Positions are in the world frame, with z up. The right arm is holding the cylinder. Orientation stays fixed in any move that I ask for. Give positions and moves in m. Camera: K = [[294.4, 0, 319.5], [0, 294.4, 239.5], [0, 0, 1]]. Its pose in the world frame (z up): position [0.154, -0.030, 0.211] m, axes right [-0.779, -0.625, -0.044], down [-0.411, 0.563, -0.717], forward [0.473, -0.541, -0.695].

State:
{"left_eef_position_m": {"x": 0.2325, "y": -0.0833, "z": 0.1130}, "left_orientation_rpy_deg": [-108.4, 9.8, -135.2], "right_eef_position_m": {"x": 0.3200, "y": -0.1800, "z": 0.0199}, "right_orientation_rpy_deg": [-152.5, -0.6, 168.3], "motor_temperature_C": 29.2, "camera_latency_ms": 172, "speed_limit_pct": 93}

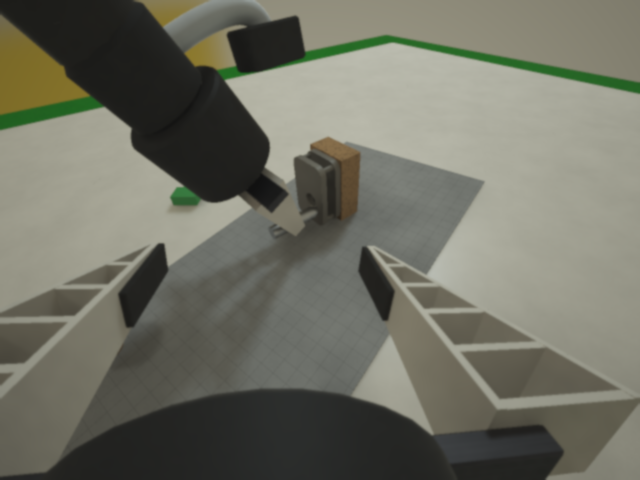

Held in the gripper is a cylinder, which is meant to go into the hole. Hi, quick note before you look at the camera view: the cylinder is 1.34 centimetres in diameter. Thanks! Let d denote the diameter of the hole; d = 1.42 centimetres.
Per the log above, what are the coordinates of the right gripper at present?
{"x": 0.3200, "y": -0.1800, "z": 0.0199}

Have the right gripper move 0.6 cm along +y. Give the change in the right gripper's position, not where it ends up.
{"x": 0.0000, "y": 0.0060, "z": 0.0000}

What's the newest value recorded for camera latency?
172 ms
